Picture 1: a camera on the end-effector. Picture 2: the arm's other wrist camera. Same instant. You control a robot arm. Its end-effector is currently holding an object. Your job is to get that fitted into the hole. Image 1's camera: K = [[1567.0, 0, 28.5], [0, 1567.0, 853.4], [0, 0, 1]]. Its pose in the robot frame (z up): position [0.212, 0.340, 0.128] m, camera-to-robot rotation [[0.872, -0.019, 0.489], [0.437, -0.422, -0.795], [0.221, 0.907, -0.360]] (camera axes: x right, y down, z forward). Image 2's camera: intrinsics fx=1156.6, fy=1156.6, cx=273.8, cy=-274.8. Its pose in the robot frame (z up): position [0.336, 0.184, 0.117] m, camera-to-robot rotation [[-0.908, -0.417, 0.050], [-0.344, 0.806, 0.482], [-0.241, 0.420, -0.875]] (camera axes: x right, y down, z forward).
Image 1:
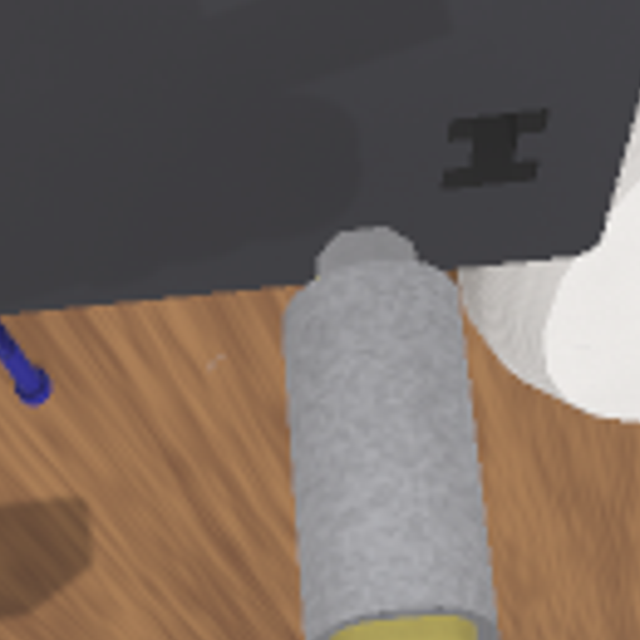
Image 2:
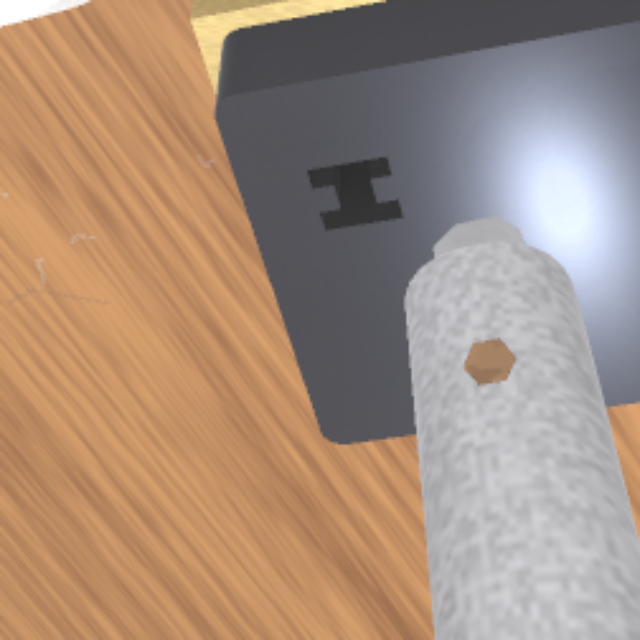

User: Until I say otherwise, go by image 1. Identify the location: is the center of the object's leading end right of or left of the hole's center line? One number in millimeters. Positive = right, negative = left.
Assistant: -11.6

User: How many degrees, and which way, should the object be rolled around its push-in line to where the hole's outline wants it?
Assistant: 4° clockwise.

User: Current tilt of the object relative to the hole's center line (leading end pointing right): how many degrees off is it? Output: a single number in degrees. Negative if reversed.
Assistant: 0

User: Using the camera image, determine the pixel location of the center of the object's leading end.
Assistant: (362, 245)

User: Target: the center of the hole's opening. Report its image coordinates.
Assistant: (493, 150)

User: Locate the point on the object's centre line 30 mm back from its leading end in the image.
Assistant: (390, 551)

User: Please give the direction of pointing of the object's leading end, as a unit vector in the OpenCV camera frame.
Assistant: [0.00, -0.94, 0.34]

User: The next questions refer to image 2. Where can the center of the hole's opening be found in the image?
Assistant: (355, 194)

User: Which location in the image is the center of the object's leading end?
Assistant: (480, 235)

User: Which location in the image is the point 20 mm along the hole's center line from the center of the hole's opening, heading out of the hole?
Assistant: (363, 372)

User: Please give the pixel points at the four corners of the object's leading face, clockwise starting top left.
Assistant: (455, 224), (496, 215), (506, 246), (465, 255)

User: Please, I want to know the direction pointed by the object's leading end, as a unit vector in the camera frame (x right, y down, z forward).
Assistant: [0.03, -0.38, 0.92]

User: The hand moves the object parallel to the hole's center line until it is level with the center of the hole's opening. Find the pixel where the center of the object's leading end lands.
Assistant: (469, 171)

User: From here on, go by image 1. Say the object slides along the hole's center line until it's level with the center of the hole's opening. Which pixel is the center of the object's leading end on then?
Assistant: (355, 170)
